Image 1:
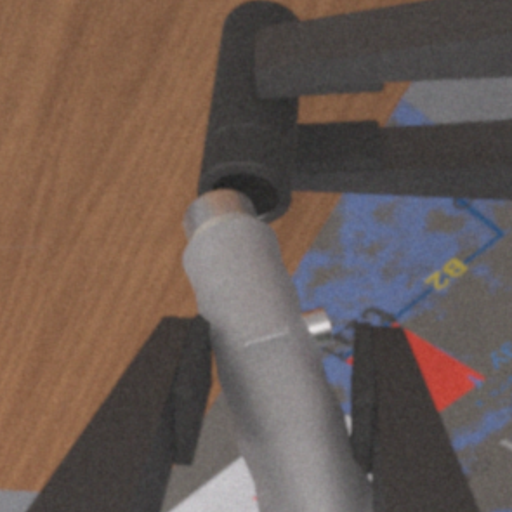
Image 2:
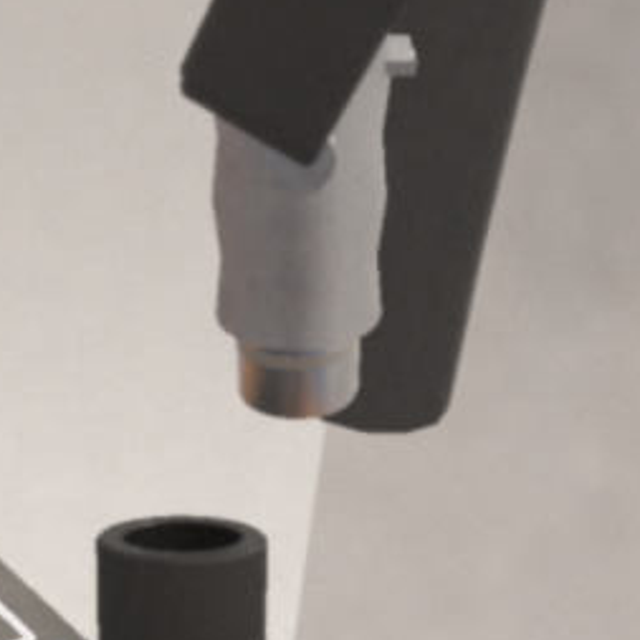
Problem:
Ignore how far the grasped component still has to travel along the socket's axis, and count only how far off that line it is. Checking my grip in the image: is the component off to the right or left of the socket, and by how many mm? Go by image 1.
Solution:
Left, 3.8 mm
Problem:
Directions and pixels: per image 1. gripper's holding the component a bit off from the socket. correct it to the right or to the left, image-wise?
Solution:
to the right
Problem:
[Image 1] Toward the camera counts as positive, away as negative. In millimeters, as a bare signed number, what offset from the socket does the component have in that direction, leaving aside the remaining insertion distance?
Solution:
9.6
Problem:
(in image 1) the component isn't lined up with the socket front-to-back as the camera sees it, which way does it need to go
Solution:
back, away from the camera
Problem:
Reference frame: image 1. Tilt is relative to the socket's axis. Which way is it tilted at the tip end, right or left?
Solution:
left
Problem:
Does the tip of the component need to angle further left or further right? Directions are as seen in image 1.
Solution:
Further right
